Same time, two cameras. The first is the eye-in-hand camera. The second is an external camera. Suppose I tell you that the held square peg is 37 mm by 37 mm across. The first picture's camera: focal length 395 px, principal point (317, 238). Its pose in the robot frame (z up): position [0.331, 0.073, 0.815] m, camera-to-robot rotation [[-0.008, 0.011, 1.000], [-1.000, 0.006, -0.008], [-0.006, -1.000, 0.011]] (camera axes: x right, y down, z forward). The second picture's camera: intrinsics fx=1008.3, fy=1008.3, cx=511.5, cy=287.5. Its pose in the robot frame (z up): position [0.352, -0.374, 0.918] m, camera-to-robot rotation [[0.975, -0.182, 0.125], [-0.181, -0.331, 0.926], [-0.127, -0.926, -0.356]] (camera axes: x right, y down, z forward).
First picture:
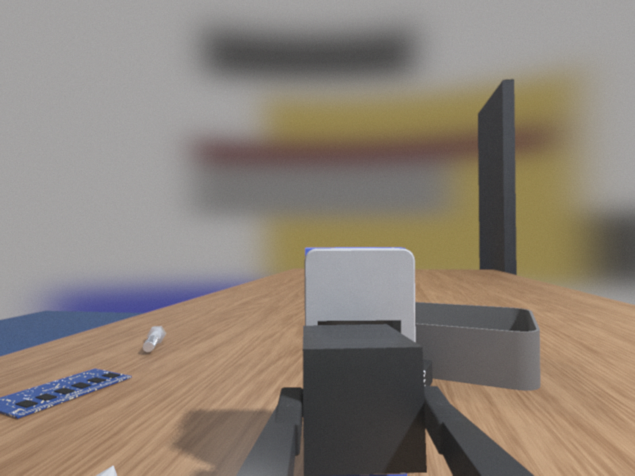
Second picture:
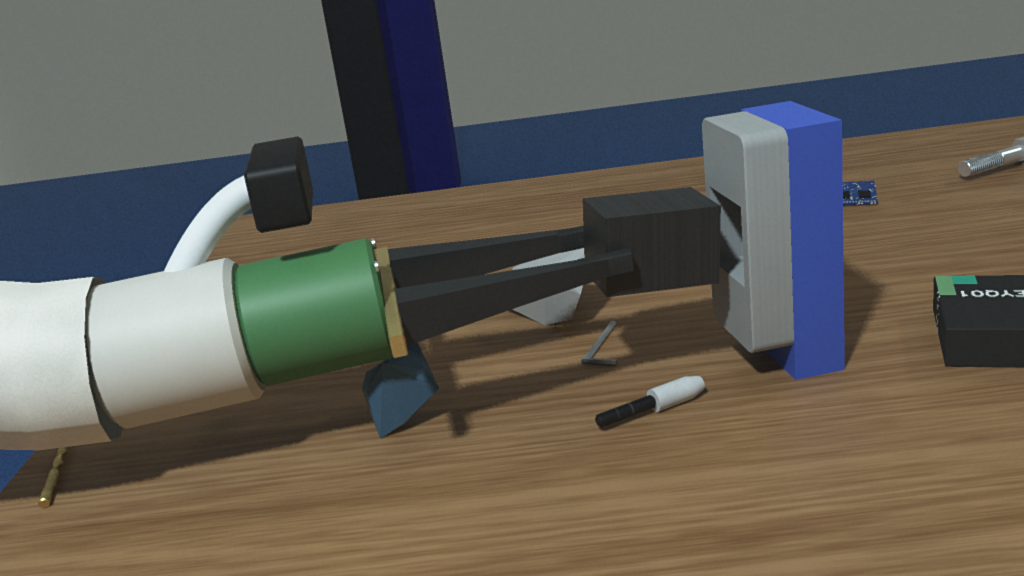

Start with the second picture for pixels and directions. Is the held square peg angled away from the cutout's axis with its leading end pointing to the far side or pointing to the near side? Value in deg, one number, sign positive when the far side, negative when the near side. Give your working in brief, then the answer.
If it were straight, the held square peg would be seen about 72° from end-on
It's seen about 69° from end-on
Its tail end leans 72 - 69 = 3° to the near side, so its leading end points to the far side
Answer: +3
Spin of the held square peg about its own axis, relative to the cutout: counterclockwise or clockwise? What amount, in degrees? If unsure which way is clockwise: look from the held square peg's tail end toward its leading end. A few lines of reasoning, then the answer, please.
Across its leading end, its midline runs from (704, 270) to (705, 195)
Matched to the cutout, that would run from (704, 270) to (705, 196)
So it's rolled about 0°
Answer: 0°
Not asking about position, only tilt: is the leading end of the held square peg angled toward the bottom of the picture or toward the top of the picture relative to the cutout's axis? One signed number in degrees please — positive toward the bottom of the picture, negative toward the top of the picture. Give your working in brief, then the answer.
Leading end at (704, 233)
50 mm back along its center line: (603, 245)
If it were straight, that would be at (602, 252)
The difference has a component of 6.8 px toward the top of the picture
At about 2.15 px/mm, that's 6.8 / 2.15 = 3.2 mm
Its tail end leans asin(3.2 / 50) = 4° that way, so its leading end points toward the bottom of the picture
Answer: +4
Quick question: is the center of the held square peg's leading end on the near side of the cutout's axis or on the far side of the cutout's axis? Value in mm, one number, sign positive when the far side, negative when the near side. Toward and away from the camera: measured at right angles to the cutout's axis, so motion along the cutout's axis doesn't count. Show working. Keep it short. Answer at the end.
The second picture: leading end at (704, 233), cutout at (726, 235)
The first picture: leading end at (345, 367), cutout at (359, 362)
Let g be the gap along the axis, d the offset away from the second picture's camera, and s the offset downward in the second picture
s ≈ -2.6 mm
In the second picture it looks 9.8 mm out along the axis: 0.94 g + 0.33 d = 9.8
In the first picture it looks -6.5 mm across the axis (right is positive): -1.0 d = -6.5
Solving: g = 8.1 mm, d = 6.5 mm
Answer: +6.5
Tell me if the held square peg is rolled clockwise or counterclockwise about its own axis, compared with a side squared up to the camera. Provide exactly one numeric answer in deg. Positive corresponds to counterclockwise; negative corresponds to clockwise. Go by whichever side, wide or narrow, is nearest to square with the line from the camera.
-18
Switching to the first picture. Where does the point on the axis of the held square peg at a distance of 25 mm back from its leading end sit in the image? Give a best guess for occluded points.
(352, 383)
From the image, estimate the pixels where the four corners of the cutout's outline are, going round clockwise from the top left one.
(317, 320), (401, 320), (401, 404), (318, 404)
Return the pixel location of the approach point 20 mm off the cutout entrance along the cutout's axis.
(365, 377)
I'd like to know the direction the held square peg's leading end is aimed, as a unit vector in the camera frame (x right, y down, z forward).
[-0.03, 0.09, 1.00]
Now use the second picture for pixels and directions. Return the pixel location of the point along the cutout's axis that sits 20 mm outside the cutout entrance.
(685, 243)
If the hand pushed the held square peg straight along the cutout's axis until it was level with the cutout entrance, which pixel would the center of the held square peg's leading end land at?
(720, 230)
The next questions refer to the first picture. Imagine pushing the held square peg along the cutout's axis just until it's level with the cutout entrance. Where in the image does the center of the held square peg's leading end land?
(344, 362)
